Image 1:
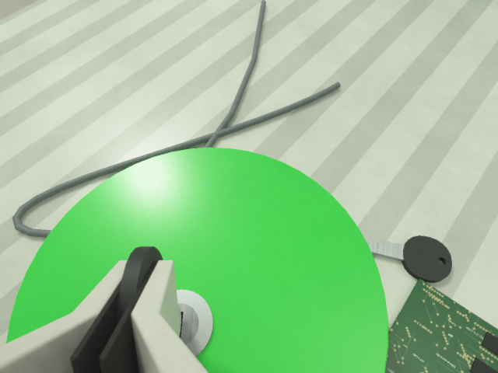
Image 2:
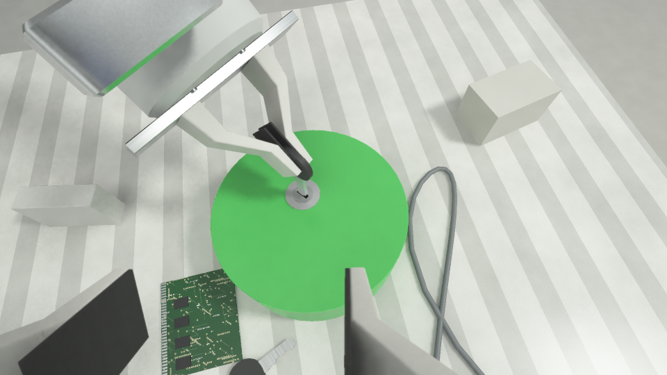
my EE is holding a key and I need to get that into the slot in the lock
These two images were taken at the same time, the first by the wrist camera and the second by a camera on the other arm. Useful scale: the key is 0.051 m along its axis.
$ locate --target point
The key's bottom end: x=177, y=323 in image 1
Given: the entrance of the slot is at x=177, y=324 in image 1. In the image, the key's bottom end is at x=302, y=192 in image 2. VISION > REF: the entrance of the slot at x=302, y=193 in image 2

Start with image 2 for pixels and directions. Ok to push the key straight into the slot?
Yes. It's lined up and straight, so slide it straight in.
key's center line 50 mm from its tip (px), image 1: x=130, y=284
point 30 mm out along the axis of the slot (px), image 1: x=155, y=305
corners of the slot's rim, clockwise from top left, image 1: x=175, y=311, x=183, y=311, x=180, y=338, x=172, y=338
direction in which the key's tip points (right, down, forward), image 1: [0.03, 0.52, 0.85]
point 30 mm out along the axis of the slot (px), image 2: x=297, y=172
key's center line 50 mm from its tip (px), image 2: x=293, y=153
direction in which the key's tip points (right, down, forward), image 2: [0.01, 0.44, 0.90]
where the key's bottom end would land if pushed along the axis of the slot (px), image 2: x=302, y=194
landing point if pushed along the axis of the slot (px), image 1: x=178, y=324
